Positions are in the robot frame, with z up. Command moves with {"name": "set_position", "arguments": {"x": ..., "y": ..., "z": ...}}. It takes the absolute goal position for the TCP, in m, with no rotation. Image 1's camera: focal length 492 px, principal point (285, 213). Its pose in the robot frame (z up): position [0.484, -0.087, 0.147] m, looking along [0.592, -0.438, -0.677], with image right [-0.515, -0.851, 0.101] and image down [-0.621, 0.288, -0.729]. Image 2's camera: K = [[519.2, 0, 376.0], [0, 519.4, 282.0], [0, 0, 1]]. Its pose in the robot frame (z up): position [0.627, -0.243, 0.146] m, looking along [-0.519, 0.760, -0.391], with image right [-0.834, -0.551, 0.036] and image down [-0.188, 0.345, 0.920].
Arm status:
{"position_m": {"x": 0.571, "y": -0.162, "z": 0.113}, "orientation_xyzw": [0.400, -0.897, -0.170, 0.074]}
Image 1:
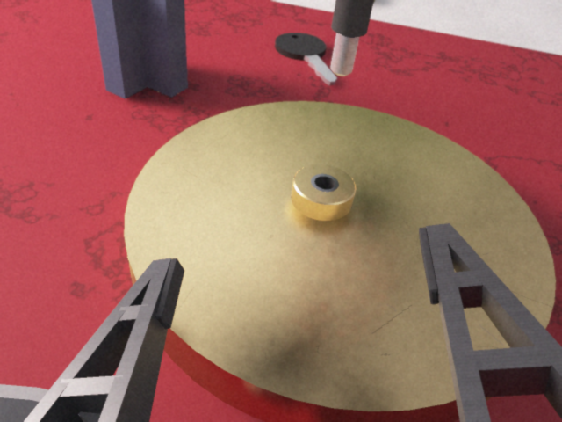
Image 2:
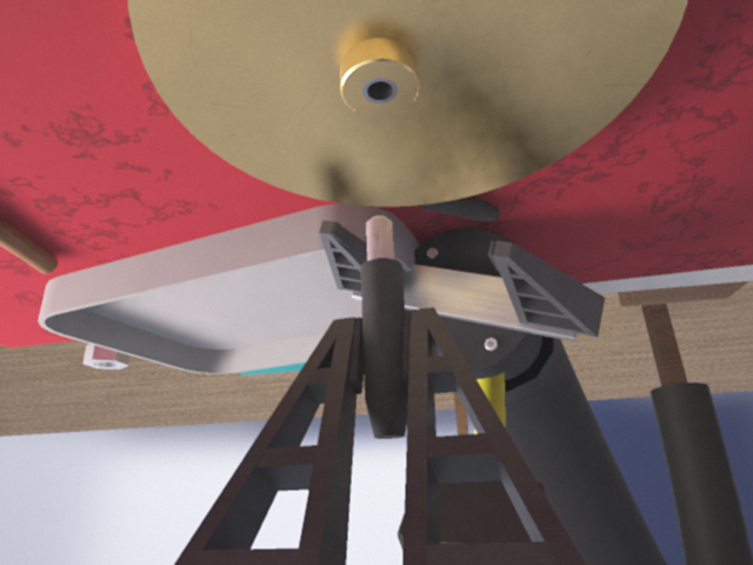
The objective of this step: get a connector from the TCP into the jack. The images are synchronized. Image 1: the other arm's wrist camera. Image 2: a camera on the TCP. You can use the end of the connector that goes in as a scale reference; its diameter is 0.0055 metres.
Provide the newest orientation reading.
[0.400, -0.897, -0.170, 0.074]

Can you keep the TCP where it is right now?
{"name": "set_position", "arguments": {"x": 0.571, "y": -0.162, "z": 0.113}}

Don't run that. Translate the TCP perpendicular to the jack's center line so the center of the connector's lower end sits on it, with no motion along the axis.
{"name": "set_position", "arguments": {"x": 0.570, "y": -0.163, "z": 0.113}}
